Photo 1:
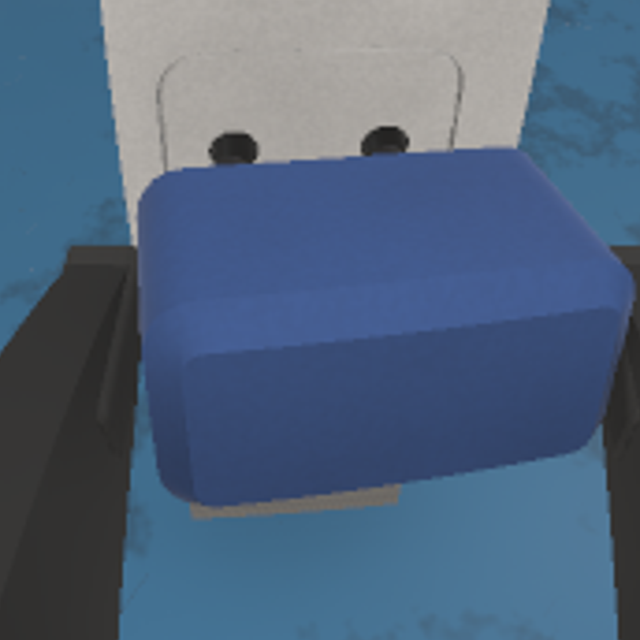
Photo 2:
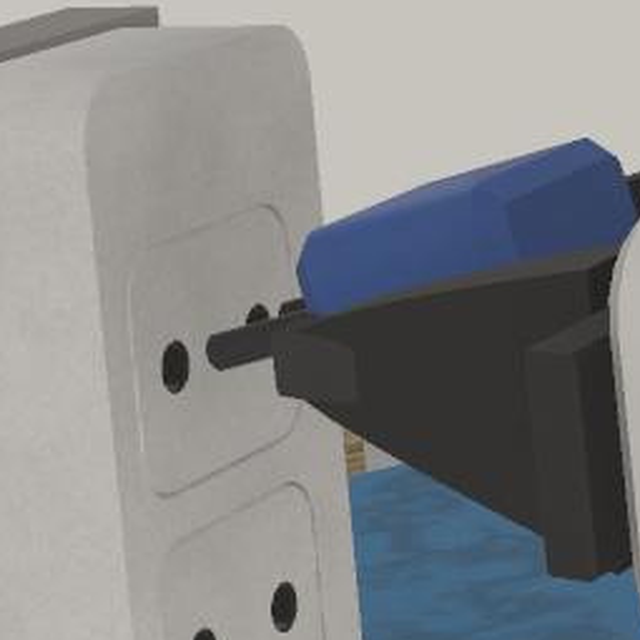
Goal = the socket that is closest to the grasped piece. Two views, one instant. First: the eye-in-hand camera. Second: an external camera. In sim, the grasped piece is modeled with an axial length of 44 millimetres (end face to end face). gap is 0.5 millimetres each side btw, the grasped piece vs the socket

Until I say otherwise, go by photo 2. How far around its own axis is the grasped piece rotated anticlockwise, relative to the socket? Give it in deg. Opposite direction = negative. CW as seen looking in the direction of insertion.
-1

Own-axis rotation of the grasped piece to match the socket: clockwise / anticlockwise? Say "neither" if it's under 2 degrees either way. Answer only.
neither

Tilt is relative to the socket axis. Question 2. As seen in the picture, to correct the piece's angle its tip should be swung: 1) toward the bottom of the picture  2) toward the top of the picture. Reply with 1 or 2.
2

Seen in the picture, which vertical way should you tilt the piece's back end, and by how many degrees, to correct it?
Down, 15°

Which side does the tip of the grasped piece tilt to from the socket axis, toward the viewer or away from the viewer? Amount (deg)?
toward, 1 degree

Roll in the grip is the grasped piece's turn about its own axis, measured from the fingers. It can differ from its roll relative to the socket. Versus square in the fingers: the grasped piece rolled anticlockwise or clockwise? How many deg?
clockwise, 2 degrees
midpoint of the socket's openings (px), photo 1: (310, 147)
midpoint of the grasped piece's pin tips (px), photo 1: (308, 164)
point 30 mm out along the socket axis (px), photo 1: (339, 337)
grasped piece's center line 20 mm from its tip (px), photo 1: (343, 252)
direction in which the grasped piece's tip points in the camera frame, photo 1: [-0.23, -0.44, 0.87]
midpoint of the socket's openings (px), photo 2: (217, 348)
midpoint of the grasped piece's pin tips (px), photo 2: (250, 336)
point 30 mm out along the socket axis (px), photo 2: (440, 357)
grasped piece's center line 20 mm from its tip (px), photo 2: (396, 297)
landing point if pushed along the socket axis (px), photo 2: (213, 335)
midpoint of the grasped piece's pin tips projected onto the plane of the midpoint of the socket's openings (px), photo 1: (304, 137)
